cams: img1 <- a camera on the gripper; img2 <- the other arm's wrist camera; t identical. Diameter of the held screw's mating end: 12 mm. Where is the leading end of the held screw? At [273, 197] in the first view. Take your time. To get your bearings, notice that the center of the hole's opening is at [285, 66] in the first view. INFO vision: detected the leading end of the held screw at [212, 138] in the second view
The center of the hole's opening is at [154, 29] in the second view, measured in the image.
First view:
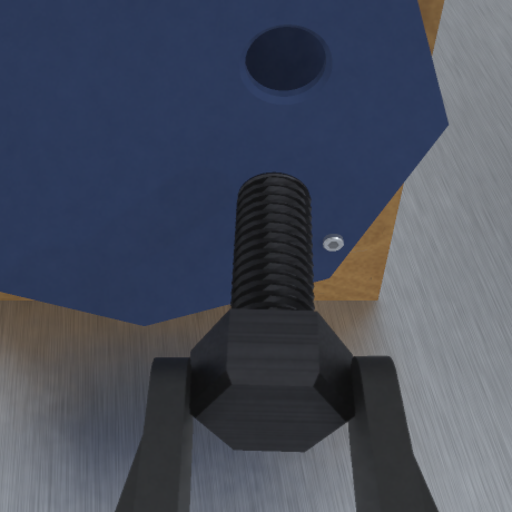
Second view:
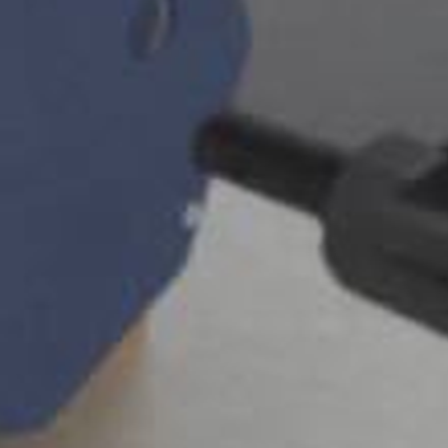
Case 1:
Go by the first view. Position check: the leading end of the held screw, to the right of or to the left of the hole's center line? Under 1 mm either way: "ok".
Left
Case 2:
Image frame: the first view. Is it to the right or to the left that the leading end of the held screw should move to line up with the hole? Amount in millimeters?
Right, 3 mm
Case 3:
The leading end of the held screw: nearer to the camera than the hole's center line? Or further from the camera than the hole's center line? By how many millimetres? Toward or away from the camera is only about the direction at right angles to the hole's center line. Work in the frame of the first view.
Further, 15 mm
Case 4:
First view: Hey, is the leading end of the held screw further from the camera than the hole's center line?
Yes
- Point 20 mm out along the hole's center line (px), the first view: [291, 149]
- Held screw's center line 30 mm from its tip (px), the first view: [271, 355]
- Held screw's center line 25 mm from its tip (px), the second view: [337, 187]
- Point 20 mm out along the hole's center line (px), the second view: [253, 59]
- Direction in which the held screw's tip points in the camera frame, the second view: [-0.66, -0.41, 0.63]
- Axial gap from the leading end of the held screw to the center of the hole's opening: 14 mm
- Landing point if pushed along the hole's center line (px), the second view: [145, 114]
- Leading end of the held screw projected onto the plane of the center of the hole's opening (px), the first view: [271, 141]
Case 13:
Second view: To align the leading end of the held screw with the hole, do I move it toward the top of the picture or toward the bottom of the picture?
Up
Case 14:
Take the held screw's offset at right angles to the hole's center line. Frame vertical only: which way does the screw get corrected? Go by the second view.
Toward the top
